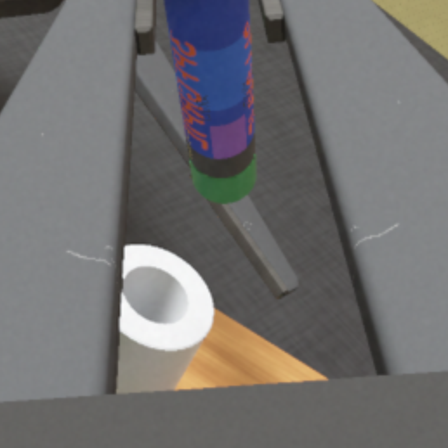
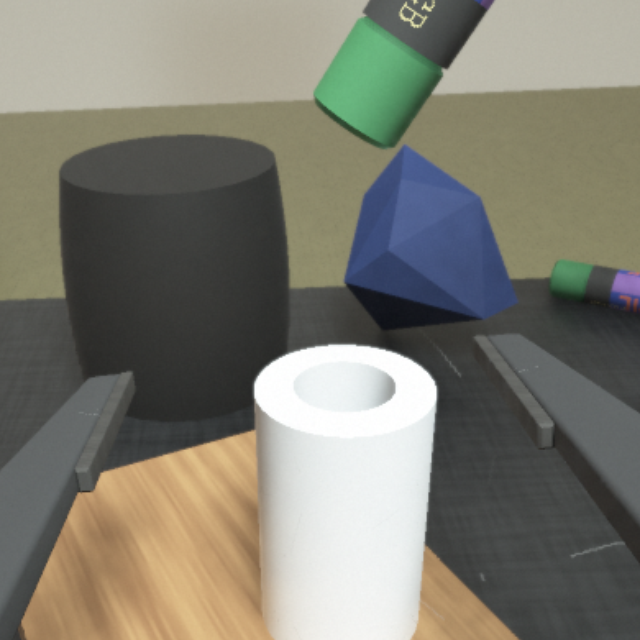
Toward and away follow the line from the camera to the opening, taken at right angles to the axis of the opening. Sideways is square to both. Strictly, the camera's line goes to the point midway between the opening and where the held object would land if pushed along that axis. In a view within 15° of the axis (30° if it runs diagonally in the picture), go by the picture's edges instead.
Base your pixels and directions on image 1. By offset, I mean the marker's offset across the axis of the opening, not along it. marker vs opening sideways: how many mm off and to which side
1.3 mm, right
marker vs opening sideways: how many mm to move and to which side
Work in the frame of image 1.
1.3 mm, left
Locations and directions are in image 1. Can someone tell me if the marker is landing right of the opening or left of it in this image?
It's landing right of it.
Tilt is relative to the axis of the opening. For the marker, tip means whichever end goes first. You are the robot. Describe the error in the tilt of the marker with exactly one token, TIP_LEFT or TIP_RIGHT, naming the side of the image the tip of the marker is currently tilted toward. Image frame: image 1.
TIP_RIGHT
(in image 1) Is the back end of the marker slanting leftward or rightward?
It slants leftward.
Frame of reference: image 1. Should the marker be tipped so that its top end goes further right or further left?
right
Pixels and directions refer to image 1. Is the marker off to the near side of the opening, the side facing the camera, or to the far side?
near
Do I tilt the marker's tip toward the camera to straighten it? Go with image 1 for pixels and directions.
Yes.
